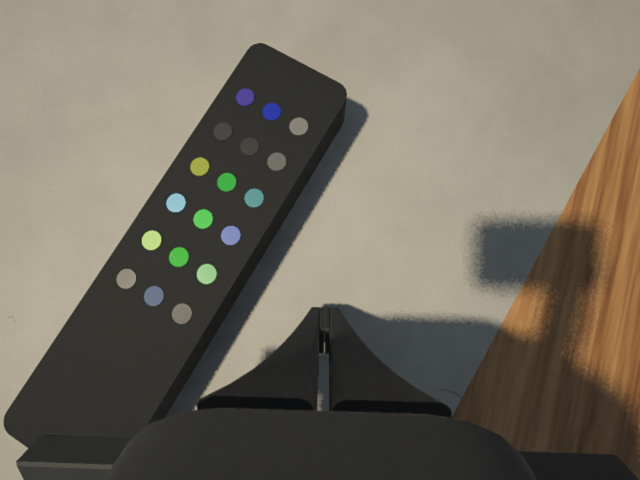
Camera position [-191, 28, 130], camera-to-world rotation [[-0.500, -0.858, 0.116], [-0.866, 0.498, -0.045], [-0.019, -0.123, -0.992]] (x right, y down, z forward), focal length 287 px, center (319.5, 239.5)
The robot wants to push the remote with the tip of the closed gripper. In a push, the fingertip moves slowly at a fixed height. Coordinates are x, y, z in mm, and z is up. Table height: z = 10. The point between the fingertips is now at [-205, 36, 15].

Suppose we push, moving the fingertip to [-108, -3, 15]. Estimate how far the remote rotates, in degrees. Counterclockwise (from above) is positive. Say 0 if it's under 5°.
18

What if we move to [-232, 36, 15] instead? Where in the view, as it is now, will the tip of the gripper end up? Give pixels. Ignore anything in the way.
[360, 381]
